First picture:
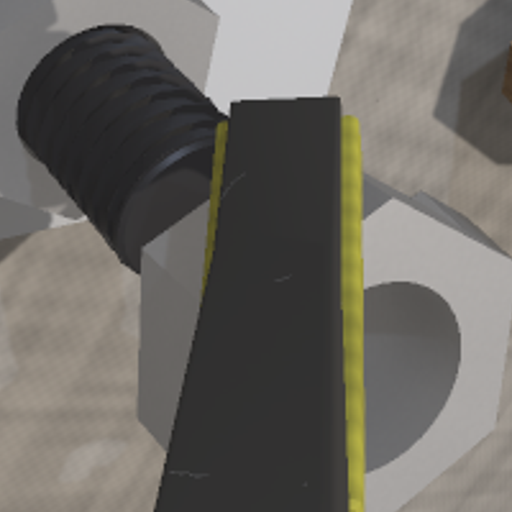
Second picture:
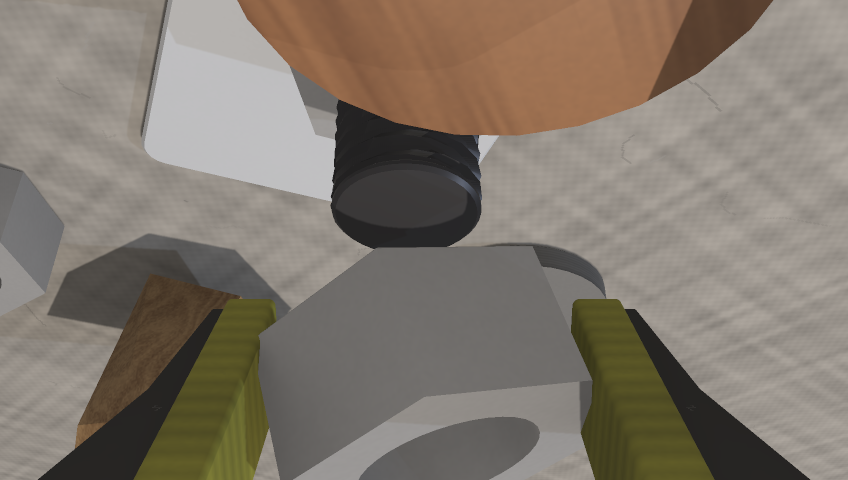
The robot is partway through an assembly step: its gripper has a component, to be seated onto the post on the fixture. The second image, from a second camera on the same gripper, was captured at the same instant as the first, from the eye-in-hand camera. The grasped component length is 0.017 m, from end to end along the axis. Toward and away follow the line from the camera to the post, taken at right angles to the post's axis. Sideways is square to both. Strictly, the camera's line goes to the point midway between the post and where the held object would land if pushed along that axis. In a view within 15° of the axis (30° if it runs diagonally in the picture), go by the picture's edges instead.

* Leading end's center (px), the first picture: [281, 305]
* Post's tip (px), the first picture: [197, 213]
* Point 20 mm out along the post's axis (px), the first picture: [300, 327]
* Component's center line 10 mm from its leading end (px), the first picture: [333, 348]
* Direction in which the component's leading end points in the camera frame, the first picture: [-0.53, -0.38, 0.76]
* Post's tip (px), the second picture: [406, 214]
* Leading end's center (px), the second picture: [405, 329]
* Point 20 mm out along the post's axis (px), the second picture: [404, 355]
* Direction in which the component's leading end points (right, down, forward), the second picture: [-0.28, -0.79, 0.55]
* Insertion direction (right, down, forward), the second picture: [0.00, -0.82, 0.57]
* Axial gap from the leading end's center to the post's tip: 17 mm
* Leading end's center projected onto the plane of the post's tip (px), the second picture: [407, 215]
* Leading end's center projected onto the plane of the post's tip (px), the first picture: [197, 212]
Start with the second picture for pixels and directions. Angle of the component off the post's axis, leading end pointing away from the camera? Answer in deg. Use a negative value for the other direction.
1
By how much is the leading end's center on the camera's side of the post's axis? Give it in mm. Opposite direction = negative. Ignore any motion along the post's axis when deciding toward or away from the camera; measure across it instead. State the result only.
0
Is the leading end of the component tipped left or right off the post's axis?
Left
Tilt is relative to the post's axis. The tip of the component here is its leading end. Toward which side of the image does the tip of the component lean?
Left
